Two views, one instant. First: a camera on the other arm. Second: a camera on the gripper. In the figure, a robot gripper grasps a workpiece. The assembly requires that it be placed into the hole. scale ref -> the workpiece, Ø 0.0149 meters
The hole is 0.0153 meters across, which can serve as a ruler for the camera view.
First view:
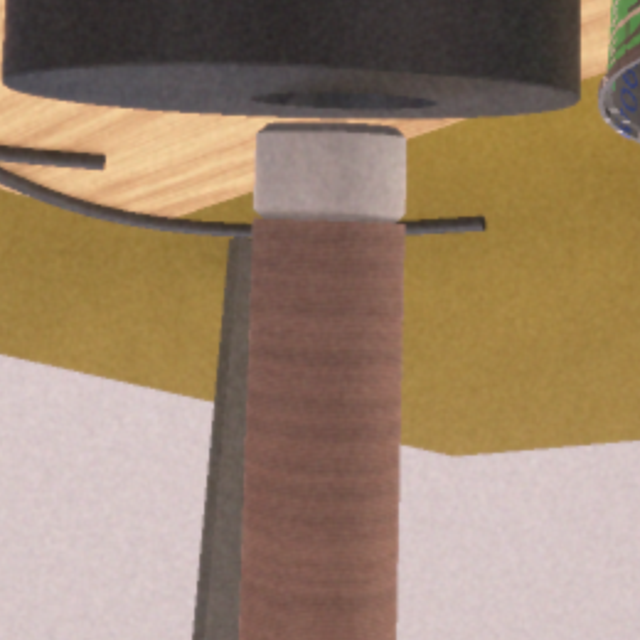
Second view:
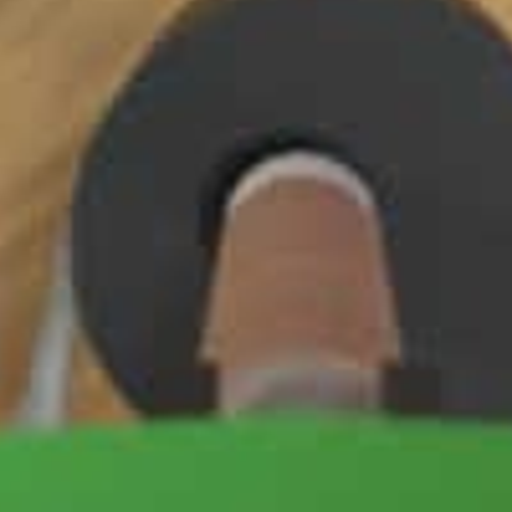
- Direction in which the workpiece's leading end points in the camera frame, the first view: [0.04, -0.99, 0.13]
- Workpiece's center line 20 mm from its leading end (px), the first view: (325, 332)
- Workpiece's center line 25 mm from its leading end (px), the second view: (301, 297)
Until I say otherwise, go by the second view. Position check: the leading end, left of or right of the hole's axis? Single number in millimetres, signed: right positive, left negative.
1.2
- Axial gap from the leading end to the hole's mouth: 2.5 mm
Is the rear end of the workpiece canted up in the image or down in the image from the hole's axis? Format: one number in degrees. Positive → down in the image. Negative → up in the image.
0
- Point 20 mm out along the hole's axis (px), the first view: (338, 307)
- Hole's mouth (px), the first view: (343, 101)
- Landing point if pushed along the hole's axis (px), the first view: (331, 101)
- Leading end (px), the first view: (331, 126)
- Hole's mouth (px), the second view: (289, 220)
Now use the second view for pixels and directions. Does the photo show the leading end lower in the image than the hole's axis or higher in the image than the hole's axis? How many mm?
0.2 mm higher
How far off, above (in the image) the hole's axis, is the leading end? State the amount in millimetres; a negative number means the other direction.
0.2
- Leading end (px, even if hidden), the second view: (301, 224)
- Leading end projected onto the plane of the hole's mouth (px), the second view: (301, 218)
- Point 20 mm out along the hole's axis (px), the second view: (287, 275)
